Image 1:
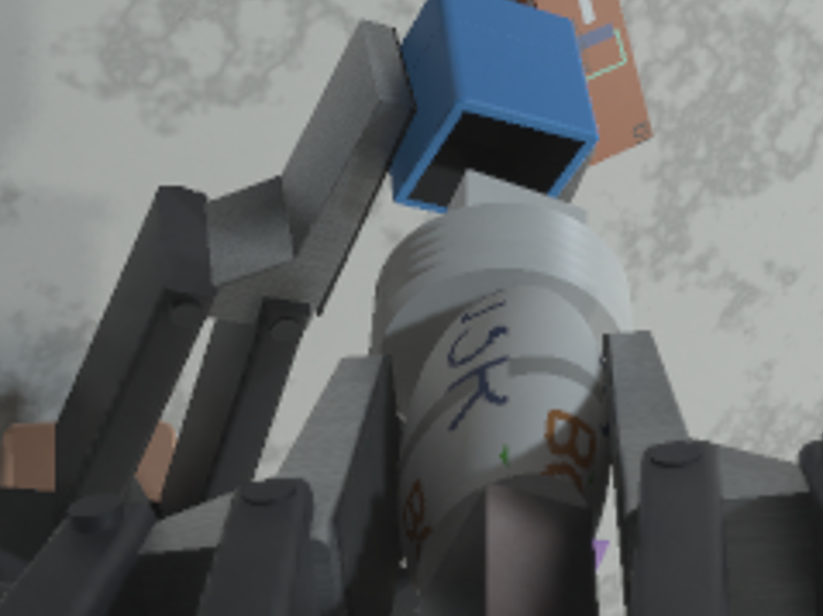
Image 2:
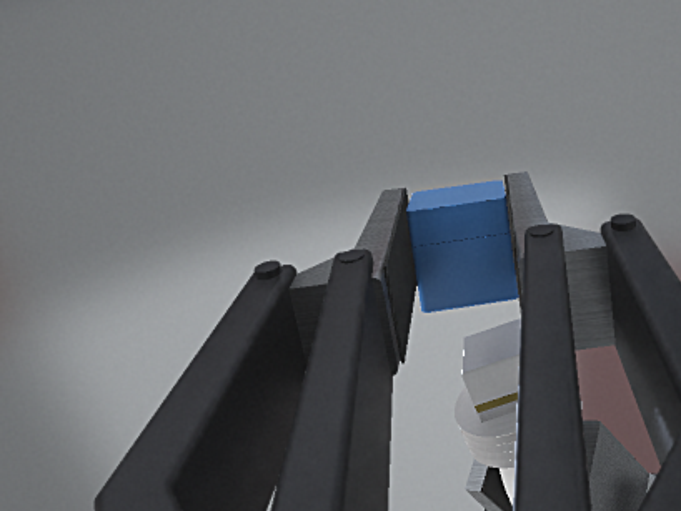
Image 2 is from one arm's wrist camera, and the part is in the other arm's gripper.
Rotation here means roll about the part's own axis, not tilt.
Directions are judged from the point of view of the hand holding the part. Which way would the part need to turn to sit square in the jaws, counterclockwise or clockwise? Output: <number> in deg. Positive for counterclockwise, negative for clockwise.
28
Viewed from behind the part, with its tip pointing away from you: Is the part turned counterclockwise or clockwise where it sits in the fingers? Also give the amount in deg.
clockwise, 28°
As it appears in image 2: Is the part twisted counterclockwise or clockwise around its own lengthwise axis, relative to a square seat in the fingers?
counterclockwise
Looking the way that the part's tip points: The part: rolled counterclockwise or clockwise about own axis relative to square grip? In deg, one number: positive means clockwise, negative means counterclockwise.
28
